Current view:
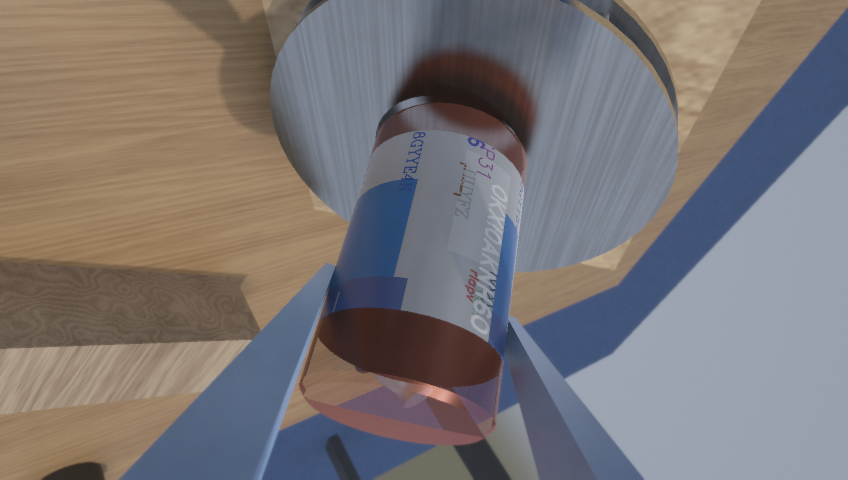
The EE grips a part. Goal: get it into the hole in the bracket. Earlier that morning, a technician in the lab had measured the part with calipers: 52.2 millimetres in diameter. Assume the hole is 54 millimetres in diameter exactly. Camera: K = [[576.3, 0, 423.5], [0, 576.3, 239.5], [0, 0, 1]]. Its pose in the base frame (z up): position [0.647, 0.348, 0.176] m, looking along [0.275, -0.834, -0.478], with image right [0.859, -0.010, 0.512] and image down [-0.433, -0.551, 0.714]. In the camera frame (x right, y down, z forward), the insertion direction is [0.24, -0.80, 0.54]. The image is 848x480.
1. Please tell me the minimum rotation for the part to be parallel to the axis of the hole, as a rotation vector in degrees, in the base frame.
[-1, -3, -1]
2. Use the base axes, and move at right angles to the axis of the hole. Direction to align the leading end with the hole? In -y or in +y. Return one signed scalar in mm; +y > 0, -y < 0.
-5.1
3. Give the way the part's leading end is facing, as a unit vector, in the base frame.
[0.66, 0.01, -0.75]
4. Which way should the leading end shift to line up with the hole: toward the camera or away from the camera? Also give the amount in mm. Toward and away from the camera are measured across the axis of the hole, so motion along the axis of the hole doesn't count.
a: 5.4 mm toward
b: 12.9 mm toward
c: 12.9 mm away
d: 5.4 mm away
d
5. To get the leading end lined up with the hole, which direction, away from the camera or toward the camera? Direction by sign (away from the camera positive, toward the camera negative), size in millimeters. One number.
5.4
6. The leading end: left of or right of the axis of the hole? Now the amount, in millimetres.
right, 0.8 mm
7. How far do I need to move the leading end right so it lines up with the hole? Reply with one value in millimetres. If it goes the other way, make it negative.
-0.8
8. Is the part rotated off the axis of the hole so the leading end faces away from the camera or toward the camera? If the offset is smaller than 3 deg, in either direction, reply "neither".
neither
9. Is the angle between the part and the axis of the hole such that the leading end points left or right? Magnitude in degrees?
left, 3 deg
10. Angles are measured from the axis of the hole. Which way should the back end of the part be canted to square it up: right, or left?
It should be canted left.
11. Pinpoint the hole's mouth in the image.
(448, 154)
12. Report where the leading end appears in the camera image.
(450, 155)
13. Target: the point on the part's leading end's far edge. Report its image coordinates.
(438, 195)
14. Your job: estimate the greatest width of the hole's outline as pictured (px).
152 px
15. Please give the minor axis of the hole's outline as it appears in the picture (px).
103 px
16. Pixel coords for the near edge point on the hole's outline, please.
(464, 99)
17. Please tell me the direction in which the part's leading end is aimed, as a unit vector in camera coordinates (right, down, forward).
[0.19, -0.83, 0.53]
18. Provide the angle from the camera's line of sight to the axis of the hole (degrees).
48 deg
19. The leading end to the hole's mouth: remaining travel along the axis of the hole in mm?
4.8 mm
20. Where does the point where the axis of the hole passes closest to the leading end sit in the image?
(445, 164)
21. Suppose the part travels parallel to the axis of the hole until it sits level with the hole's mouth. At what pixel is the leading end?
(453, 145)
